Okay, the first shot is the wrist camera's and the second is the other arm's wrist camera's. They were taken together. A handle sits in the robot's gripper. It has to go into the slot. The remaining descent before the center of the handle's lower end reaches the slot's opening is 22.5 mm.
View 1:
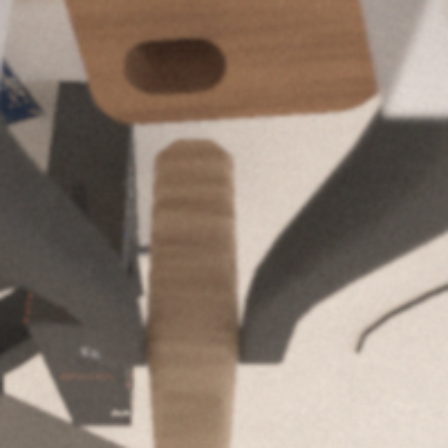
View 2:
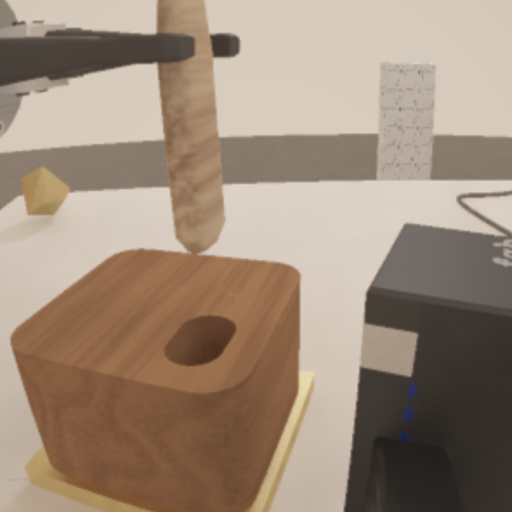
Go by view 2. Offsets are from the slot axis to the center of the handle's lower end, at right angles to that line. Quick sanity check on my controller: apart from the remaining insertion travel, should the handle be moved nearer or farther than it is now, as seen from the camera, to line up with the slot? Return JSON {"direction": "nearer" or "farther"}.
{"direction": "nearer"}
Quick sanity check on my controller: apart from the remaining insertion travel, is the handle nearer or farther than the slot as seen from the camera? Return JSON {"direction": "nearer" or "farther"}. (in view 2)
{"direction": "farther"}
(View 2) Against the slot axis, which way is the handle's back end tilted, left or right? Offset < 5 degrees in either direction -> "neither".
neither
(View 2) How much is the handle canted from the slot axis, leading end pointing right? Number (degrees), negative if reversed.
2
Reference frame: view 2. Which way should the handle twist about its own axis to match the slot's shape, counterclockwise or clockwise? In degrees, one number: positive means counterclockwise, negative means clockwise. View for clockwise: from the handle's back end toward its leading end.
4
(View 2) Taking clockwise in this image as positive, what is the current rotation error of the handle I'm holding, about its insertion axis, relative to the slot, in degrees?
+4°
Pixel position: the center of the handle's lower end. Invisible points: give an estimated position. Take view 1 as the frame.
(194, 147)
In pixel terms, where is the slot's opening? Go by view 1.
(174, 68)
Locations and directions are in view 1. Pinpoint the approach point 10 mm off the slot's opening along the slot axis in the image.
(174, 101)
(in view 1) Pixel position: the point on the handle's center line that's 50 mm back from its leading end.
(192, 376)
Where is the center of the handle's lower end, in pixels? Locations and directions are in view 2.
(203, 245)
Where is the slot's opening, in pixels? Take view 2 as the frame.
(201, 338)
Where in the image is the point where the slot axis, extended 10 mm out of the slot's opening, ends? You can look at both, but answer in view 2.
(197, 302)
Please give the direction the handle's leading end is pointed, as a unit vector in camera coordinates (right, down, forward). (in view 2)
[0.06, 0.92, 0.38]
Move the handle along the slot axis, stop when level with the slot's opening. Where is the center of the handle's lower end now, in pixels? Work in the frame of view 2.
(209, 330)
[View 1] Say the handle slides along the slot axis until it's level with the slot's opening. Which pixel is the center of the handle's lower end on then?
(193, 69)
